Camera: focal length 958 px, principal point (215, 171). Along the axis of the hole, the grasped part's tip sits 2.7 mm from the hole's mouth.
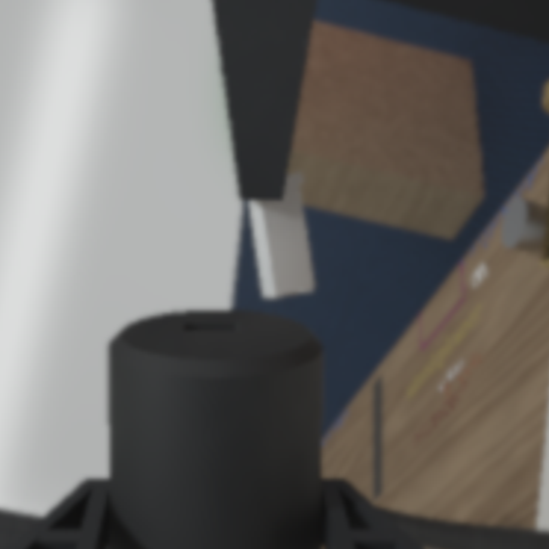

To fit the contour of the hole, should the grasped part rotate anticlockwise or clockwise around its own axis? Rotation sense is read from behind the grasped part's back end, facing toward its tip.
clockwise

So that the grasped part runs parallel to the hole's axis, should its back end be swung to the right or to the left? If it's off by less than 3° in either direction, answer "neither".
right

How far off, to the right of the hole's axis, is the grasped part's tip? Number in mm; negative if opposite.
14

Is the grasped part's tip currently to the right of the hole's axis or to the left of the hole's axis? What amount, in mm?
14 mm right

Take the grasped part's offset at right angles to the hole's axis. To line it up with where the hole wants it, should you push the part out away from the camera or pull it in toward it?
Pull in

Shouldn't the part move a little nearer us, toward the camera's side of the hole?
Yes

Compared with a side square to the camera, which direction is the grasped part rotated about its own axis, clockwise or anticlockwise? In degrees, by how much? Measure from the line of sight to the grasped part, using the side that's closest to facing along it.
Unclear from this view: probably between 14° anticlockwise and 43° anticlockwise. I'd look again from closer, or from another side.

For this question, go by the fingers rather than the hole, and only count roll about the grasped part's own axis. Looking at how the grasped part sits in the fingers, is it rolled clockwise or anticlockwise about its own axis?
anticlockwise

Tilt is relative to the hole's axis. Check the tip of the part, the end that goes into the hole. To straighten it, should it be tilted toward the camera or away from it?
Away from it

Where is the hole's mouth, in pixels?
(211, 326)

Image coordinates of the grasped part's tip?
(289, 293)

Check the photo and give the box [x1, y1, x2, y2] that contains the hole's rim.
[182, 323, 239, 330]

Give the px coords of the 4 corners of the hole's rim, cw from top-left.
(183, 323), (239, 323), (239, 330), (182, 330)

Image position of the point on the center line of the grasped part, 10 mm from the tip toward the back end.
(281, 240)

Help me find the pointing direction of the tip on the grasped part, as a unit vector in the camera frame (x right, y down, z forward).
[0.15, 0.99, -0.05]

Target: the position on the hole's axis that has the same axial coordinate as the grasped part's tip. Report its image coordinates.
(211, 311)

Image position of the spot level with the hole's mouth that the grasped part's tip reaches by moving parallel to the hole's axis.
(289, 307)
